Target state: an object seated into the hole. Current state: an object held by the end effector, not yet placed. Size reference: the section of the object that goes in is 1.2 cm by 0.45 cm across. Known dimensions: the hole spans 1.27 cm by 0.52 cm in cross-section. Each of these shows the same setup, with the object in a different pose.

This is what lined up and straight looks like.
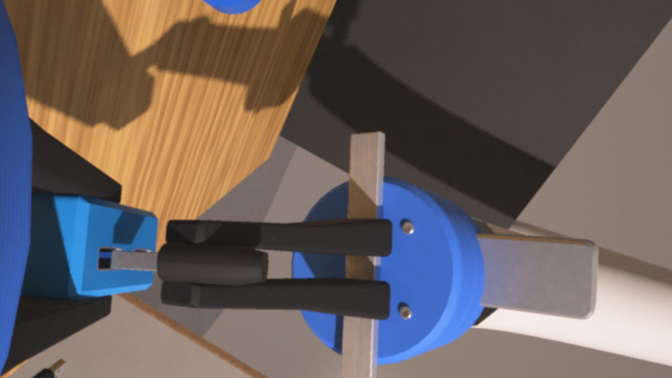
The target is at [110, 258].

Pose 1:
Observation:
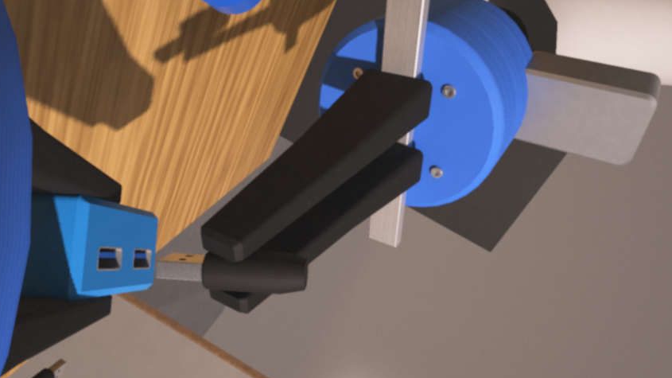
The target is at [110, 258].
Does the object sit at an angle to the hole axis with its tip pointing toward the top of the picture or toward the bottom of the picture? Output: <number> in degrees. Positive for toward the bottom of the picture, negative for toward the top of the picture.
-1
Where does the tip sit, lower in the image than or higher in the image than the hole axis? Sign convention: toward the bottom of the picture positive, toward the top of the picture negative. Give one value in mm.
0.8

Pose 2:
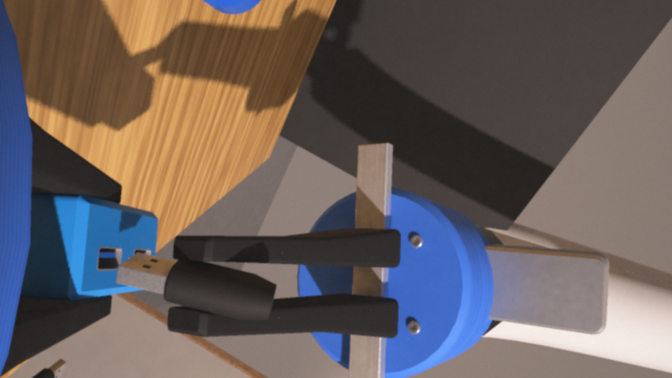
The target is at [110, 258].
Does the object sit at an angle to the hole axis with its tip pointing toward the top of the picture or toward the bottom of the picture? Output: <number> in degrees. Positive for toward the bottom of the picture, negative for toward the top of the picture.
-10
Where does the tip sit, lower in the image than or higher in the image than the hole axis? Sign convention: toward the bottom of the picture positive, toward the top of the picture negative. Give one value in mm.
1.8

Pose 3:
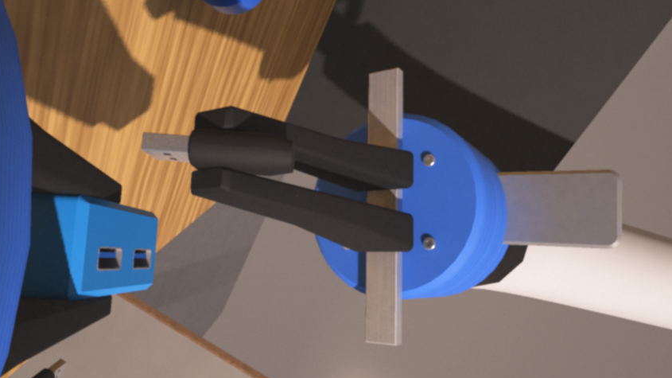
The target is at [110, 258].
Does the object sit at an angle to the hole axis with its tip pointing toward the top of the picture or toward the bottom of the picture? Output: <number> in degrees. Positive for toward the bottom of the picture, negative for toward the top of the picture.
-2
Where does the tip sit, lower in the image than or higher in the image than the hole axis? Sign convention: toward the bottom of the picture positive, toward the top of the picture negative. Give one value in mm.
-29.2

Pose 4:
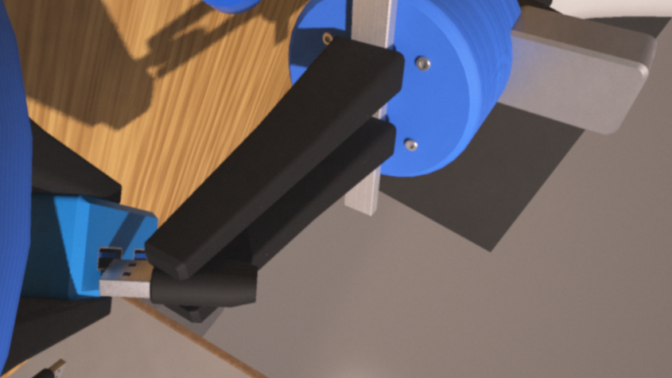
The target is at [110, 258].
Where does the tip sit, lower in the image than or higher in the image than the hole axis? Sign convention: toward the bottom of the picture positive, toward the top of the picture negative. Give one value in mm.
4.5

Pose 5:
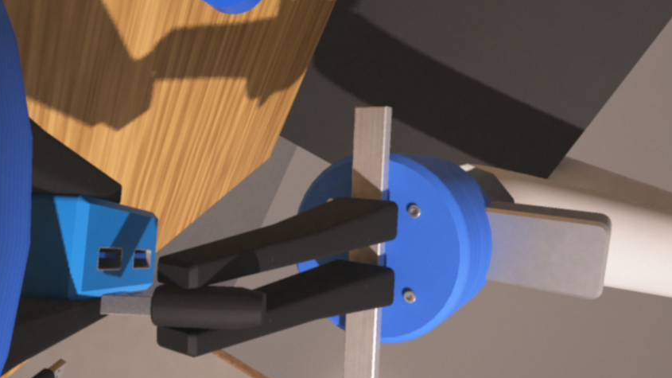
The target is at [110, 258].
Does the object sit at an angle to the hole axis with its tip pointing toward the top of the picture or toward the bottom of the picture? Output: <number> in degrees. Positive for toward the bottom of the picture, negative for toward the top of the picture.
1
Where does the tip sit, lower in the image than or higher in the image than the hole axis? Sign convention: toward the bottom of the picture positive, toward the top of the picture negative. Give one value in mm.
10.6

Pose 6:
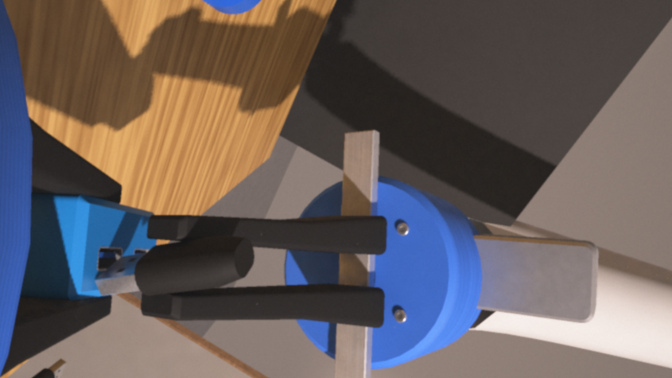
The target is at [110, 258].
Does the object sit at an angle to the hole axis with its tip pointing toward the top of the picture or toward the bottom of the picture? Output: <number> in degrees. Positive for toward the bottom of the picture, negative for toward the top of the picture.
9
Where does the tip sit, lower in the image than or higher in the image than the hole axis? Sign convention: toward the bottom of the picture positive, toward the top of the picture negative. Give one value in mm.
4.2

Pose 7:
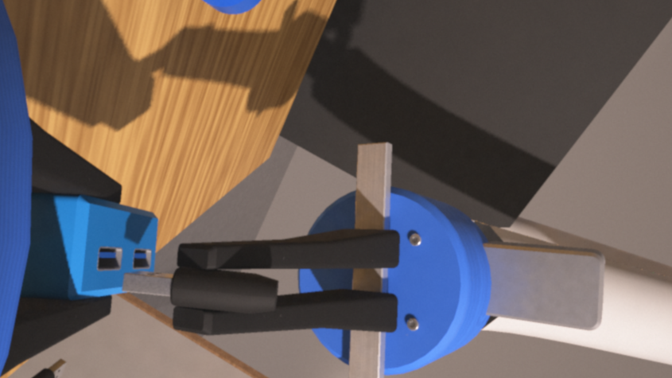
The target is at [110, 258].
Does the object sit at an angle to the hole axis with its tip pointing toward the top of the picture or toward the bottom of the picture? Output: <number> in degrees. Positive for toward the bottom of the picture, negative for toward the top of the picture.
-3
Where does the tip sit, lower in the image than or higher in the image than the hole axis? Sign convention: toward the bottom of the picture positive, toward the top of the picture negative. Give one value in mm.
5.2
